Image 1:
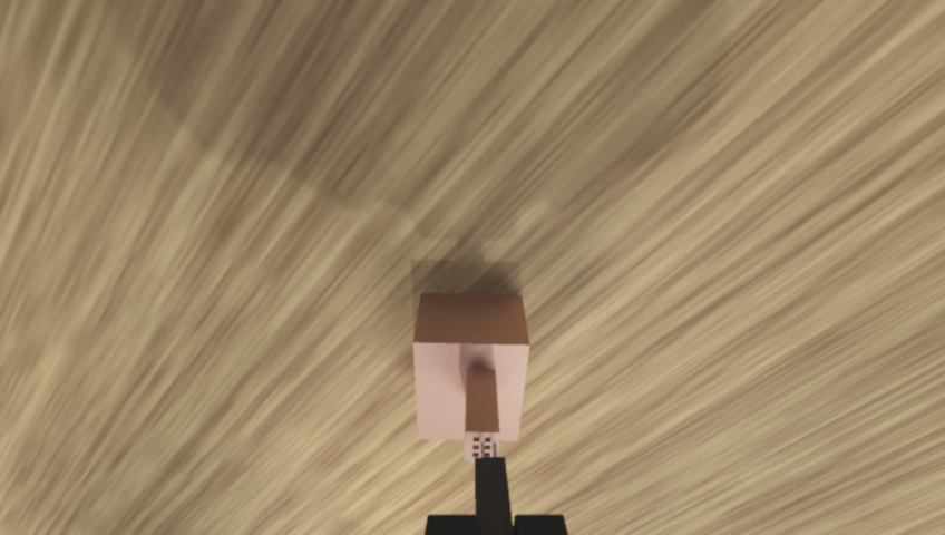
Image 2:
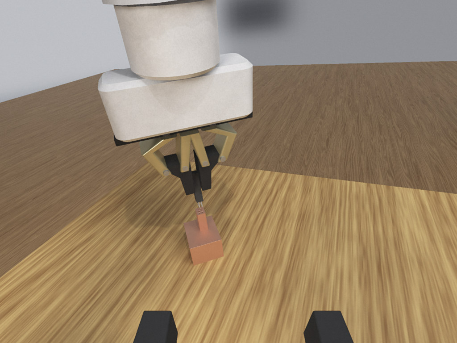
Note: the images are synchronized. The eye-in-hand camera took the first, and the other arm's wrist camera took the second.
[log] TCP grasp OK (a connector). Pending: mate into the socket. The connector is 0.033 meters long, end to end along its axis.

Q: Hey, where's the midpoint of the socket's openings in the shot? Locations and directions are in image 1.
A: [481, 447]
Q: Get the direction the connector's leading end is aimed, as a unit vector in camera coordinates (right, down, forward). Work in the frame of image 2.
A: [0.14, 0.94, 0.32]
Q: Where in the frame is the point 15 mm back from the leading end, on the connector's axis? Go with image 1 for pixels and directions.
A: [492, 510]
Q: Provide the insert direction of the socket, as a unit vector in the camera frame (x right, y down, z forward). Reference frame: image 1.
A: [0.00, -0.52, 0.85]
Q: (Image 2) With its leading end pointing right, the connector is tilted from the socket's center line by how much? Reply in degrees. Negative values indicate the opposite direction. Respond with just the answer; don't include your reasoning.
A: 1
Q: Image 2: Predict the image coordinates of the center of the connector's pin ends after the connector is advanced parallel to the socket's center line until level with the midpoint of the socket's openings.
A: [200, 208]
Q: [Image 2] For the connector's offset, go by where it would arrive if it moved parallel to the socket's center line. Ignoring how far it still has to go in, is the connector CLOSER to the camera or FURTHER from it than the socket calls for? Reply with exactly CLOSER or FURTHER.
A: FURTHER
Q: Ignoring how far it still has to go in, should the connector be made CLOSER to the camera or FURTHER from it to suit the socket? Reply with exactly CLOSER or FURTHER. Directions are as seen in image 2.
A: CLOSER
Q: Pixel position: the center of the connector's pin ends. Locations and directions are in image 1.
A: [488, 453]
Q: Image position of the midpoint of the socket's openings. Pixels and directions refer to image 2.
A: [200, 210]
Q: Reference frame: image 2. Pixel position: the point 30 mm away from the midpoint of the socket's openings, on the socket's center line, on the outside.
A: [195, 183]
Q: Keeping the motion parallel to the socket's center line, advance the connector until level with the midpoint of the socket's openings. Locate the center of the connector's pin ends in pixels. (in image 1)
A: [487, 439]
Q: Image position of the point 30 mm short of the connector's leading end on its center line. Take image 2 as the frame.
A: [194, 175]
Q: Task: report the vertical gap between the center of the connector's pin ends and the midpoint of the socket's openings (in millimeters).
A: 4 mm
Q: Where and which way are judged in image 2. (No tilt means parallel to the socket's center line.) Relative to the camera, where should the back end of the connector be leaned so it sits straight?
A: Toward the camera
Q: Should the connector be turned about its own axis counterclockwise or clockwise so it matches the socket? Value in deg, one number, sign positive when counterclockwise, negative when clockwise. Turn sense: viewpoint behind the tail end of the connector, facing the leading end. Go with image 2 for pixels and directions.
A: -2
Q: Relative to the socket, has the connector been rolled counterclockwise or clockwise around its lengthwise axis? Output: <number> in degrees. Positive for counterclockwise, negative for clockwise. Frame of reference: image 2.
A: 2
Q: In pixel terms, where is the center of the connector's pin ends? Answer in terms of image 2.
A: [200, 205]
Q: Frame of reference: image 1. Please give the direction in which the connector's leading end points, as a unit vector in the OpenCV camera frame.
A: [-0.02, -0.33, 0.94]
